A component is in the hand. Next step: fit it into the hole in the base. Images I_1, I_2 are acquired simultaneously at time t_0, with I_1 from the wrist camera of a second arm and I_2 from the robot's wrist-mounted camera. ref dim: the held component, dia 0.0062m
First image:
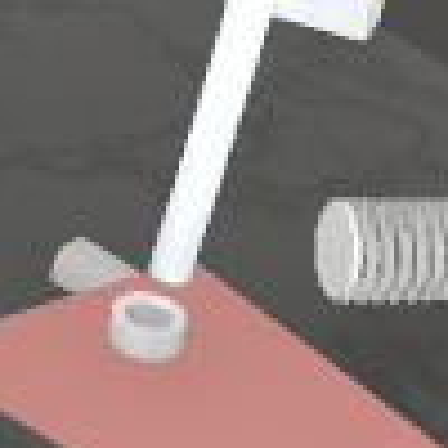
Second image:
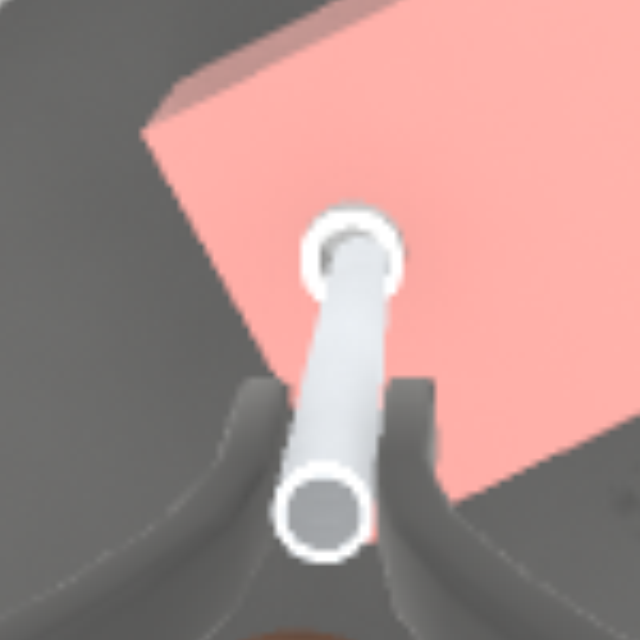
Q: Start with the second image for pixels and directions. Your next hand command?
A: Tilt the component's back end 6 deg down in the image, pivoting on its tip. Shift the component 1.3 mm left and 1.4 mm down in the image. Then slide it straight in.
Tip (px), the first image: [169, 272]
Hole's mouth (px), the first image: [149, 312]
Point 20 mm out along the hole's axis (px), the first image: [171, 197]
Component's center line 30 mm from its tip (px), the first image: [224, 92]
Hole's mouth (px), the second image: [351, 261]
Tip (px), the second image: [360, 265]
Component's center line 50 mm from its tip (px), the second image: [349, 338]
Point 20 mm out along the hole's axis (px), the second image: [342, 305]
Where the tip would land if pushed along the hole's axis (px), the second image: [363, 249]
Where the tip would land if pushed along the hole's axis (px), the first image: [160, 317]
